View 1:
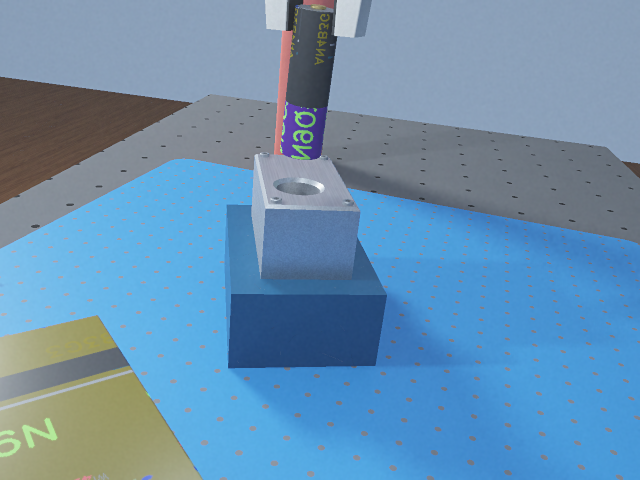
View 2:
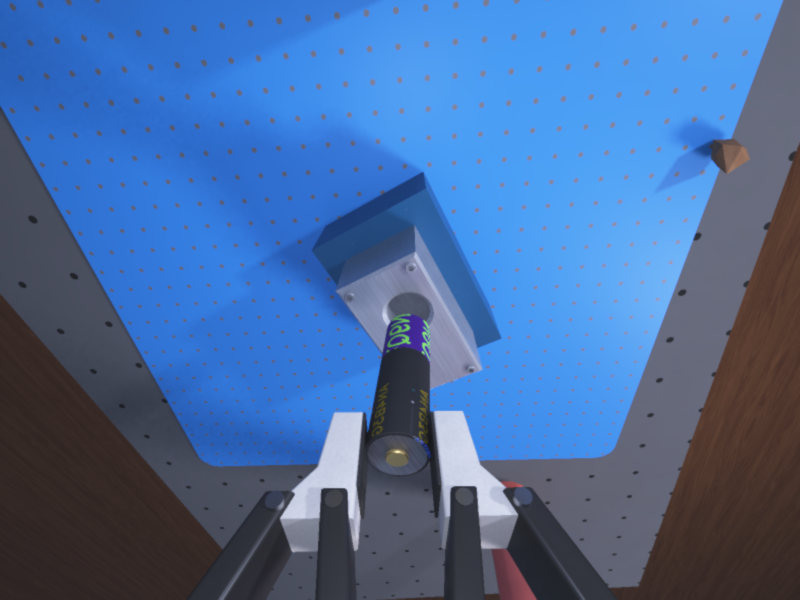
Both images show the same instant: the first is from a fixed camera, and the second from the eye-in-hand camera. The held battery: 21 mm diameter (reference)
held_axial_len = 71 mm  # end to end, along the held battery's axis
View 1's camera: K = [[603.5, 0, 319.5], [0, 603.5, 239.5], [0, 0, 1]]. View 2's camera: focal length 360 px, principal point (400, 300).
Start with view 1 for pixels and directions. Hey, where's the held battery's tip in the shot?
(300, 153)
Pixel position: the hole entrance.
(298, 186)
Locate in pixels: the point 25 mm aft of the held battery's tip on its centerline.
(306, 105)
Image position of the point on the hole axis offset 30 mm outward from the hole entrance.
(303, 129)
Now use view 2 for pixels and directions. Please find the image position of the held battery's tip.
(408, 332)
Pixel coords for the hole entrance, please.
(408, 313)
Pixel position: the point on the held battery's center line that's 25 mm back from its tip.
(405, 365)
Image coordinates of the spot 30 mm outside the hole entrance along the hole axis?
(407, 349)
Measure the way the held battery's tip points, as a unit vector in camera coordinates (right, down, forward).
[0.07, -0.48, 0.87]
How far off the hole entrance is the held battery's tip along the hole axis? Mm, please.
18 mm
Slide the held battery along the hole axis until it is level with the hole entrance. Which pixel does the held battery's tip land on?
(408, 311)
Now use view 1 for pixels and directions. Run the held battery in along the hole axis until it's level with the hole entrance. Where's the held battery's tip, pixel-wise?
(297, 186)
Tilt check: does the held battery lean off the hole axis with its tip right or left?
left
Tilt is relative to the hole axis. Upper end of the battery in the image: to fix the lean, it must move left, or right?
left
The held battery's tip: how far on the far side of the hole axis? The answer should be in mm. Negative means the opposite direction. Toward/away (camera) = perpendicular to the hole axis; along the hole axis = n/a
-1
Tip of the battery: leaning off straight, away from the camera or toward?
Away
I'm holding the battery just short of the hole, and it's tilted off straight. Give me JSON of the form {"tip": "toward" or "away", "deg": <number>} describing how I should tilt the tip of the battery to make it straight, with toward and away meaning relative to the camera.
{"tip": "toward", "deg": 3.2}
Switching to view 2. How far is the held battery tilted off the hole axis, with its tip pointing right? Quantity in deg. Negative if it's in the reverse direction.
2.8
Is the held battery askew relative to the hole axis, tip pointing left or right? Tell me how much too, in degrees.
2.8° right
